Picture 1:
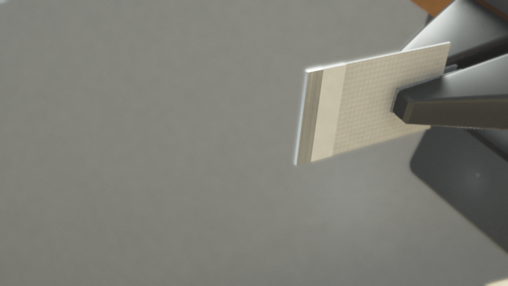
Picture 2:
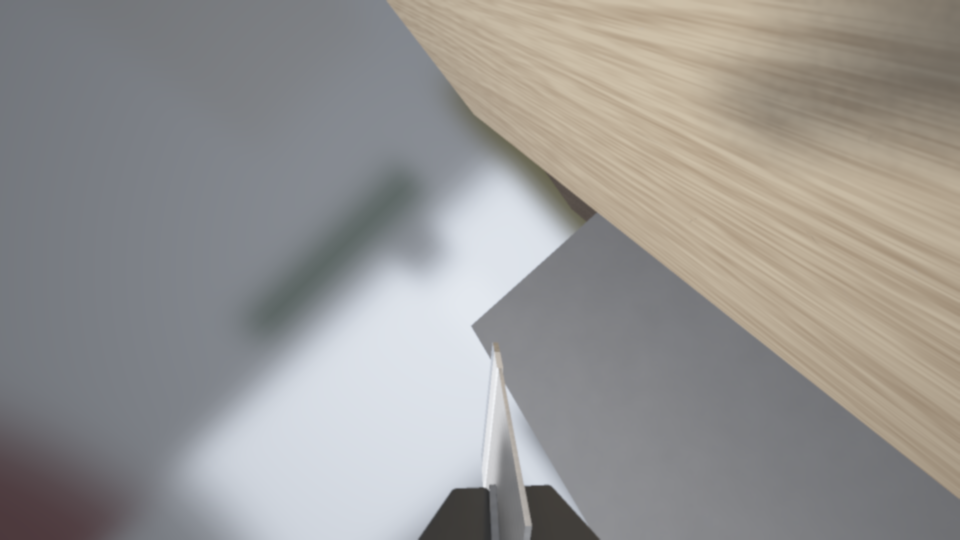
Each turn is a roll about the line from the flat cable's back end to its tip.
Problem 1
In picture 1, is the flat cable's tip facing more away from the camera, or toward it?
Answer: toward
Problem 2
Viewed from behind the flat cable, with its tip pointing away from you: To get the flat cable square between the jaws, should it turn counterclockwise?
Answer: yes
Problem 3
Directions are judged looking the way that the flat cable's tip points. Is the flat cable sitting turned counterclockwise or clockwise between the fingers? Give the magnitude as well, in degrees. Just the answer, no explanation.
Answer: clockwise, 7.1 deg
